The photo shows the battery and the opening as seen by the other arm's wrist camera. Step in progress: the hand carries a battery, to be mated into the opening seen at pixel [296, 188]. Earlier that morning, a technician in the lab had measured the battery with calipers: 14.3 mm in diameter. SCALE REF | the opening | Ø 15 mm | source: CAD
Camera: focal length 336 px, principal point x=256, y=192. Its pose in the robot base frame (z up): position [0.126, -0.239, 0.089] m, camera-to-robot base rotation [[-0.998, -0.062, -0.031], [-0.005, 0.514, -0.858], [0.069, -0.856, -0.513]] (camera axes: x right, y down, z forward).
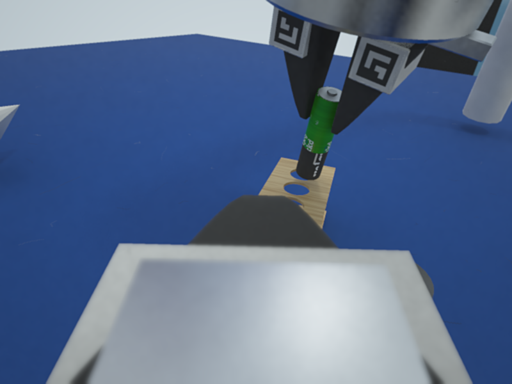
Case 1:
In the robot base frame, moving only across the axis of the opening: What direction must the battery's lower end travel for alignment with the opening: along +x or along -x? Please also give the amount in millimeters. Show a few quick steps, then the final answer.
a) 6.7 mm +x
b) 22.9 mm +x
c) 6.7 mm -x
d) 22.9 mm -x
Move right ≈ -4.9 mm, along [-0.98, 0.19, 0.00]
Move to the far side ≈ -10.1 mm, along [-0.19, -0.98, 0.00]
x: -4.9 × -0.98 + -10.1 × -0.19 = 6.7 mm
=> a

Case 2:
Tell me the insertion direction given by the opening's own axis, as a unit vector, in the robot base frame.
[0.00, 0.00, -1.00]

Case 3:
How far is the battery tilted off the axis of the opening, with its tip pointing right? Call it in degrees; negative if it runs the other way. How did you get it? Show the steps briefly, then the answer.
Tip at x=307, y=172
50 mm back along its center line: x=331, y=93
If it were straight, that would be at x=322, y=82
The difference has a component of 10.0 px right
At about 2.1 px/mm, that's 10.0 / 2.1 = 4.8 mm
Its tail end leans asin(4.8 / 50) = 6° that way, so its tip points left
=> -6

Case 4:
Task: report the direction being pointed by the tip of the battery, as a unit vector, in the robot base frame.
[0.05, -0.27, -0.96]

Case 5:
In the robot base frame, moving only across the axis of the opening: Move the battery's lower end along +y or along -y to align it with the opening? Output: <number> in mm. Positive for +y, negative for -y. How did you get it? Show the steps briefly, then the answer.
Move right ≈ -4.9 mm, along [-0.98, 0.19, 0.00]
Move to the far side ≈ -10.1 mm, along [-0.19, -0.98, 0.00]
y: -4.9 × 0.19 + -10.1 × -0.98 = 9.0 mm
=> 9.0

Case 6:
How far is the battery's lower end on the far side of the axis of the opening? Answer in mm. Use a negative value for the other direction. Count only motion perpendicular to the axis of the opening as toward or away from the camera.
10.1

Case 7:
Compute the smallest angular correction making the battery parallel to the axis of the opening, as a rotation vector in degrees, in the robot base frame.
[15, 3, 0]

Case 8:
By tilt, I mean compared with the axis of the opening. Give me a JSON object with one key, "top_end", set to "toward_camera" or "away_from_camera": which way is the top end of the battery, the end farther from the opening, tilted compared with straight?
{"top_end": "toward_camera"}

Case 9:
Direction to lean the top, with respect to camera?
Away from the camera.

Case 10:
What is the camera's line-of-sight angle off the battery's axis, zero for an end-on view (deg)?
49 deg

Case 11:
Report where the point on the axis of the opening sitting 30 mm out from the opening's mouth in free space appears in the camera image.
x=304, y=137

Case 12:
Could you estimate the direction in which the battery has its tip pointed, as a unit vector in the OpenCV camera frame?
[-0.11, 0.68, 0.72]

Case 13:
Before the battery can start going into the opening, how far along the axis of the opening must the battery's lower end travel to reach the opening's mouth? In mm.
5.9 mm

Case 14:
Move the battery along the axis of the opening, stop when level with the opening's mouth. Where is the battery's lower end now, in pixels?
x=306, y=181

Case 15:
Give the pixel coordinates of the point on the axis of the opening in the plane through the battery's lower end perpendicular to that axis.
x=298, y=178
